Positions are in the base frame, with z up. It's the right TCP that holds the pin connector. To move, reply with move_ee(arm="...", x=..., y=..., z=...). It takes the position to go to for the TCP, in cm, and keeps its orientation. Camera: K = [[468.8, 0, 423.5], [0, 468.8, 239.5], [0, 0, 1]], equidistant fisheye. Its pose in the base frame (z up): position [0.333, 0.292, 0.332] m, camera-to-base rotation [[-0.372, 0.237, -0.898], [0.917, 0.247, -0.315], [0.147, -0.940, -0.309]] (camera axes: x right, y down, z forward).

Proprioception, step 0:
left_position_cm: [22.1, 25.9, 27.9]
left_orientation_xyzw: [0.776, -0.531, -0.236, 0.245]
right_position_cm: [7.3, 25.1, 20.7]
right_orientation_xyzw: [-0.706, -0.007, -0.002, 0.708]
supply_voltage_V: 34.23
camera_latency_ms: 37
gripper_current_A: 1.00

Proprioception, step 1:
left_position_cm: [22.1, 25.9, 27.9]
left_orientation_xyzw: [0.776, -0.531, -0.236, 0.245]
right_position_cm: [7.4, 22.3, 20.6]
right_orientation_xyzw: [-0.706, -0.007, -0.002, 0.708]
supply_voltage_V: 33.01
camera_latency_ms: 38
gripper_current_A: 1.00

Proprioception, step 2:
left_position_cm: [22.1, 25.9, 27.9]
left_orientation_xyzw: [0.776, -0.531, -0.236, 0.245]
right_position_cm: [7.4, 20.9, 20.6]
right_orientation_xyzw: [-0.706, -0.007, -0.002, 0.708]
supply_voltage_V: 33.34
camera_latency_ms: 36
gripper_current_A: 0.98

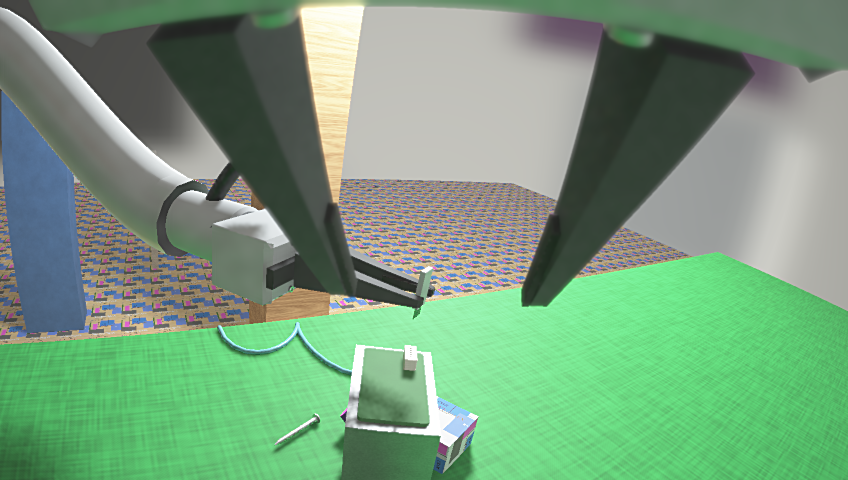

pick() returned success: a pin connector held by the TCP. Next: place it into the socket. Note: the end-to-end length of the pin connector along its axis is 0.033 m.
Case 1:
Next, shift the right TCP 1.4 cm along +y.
move_ee(arm="right", x=7.4, y=22.3, z=20.6)
